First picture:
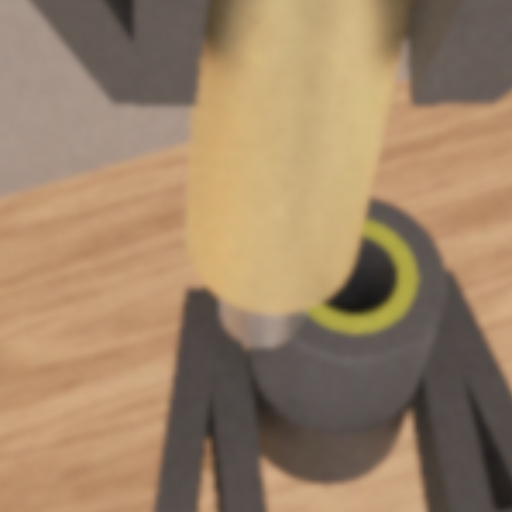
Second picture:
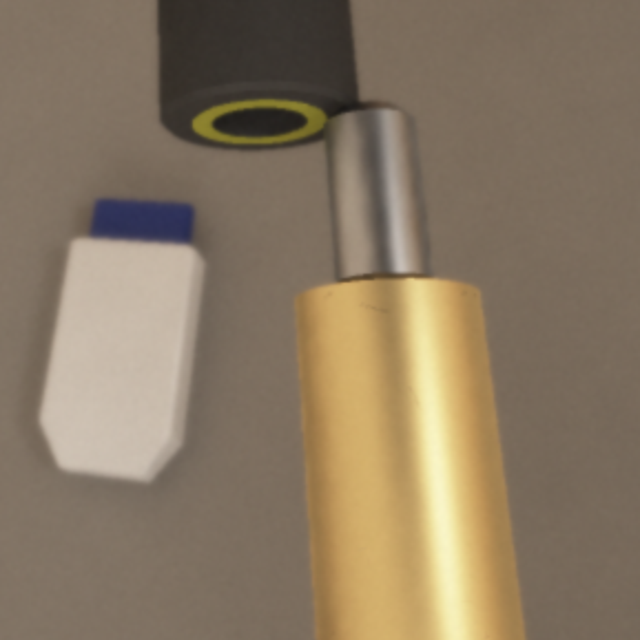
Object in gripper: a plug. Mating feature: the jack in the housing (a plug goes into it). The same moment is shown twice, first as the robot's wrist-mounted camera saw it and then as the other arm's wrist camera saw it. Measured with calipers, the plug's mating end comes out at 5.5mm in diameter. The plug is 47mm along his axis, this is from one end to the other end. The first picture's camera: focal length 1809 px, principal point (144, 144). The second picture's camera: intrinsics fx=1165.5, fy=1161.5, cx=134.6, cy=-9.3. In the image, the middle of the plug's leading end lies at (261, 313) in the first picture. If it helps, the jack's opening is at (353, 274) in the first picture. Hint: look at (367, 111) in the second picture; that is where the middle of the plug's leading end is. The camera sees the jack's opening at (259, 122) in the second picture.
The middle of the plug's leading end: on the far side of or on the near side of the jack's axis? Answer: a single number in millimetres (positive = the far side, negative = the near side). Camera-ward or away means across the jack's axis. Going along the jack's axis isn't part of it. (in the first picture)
-4.0
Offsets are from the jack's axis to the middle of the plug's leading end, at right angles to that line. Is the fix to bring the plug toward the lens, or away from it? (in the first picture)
Away from the lens, 4.0 mm.
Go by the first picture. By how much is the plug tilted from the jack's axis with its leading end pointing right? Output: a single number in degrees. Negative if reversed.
0
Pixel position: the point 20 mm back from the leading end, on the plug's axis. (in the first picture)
(281, 161)
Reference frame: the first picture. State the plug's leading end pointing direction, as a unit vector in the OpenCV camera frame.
[0.00, 0.50, 0.87]
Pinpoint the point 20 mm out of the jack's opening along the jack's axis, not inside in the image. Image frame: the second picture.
(278, 469)
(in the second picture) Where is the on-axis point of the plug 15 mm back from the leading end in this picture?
(393, 371)
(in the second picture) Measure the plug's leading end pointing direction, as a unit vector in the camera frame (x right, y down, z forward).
[-0.01, -0.90, 0.43]
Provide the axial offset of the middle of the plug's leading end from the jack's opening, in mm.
0.1
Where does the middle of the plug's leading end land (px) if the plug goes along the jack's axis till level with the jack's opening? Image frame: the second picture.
(367, 109)
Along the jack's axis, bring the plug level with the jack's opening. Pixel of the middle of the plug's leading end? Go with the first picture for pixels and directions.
(261, 314)
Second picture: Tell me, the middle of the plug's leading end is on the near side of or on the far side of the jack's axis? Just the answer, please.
Near side
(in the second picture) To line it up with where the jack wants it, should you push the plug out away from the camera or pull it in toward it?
Push out
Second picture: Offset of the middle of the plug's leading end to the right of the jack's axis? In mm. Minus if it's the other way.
6.6
